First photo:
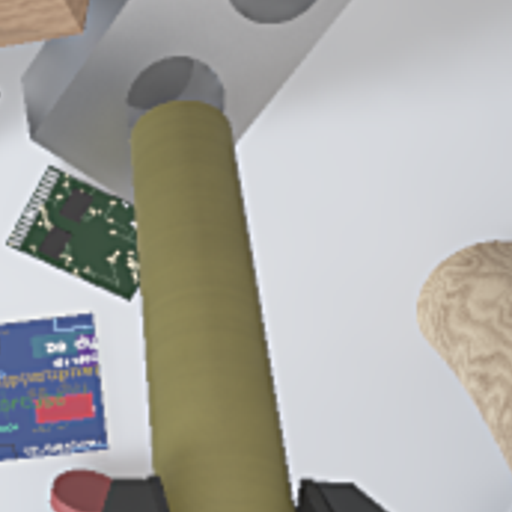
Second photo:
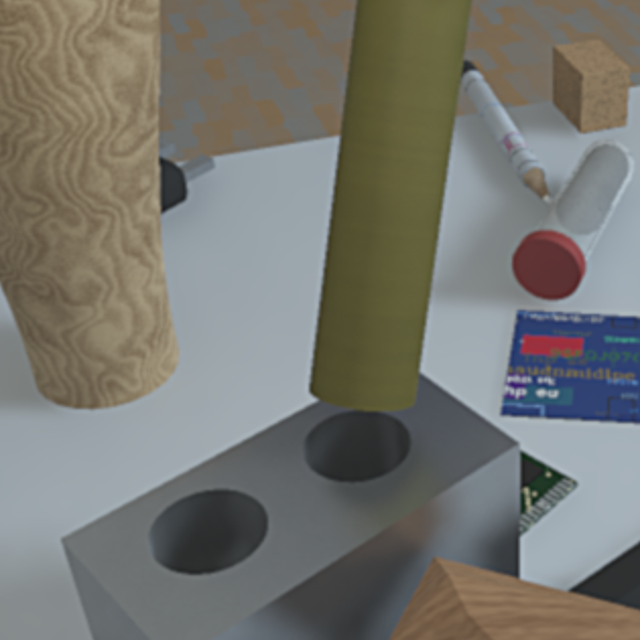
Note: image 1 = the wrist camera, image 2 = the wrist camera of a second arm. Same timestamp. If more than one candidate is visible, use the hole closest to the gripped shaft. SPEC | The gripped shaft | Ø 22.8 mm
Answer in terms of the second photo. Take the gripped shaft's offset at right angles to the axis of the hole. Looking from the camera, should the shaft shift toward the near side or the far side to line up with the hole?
Near side

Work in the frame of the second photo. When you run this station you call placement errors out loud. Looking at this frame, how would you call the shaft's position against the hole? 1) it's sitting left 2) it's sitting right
2

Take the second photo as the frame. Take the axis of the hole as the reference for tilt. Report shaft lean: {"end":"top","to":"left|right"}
{"end":"top","to":"right"}

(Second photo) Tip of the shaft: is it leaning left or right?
Left.

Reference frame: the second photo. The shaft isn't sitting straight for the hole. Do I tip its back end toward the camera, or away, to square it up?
Toward
